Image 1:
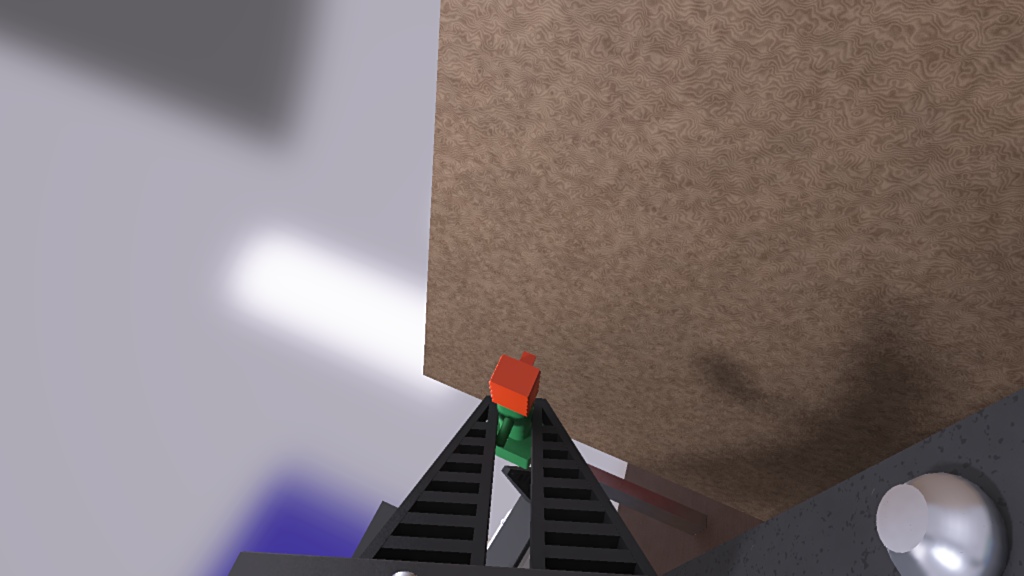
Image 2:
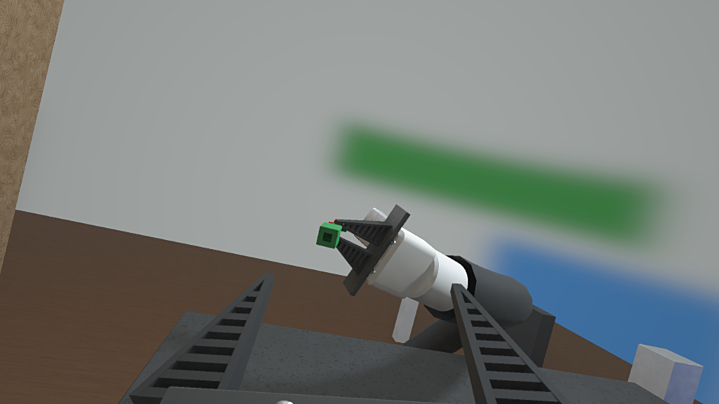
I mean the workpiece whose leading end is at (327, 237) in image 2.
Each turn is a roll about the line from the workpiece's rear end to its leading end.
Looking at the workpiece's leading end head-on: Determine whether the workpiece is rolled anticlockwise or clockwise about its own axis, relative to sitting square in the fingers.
Anticlockwise
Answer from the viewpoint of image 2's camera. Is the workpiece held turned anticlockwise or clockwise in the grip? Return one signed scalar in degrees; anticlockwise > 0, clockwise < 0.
21
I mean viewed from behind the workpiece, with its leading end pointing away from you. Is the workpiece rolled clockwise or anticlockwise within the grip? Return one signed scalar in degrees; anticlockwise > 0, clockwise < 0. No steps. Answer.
-21
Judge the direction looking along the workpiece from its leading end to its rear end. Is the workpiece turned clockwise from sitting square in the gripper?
No
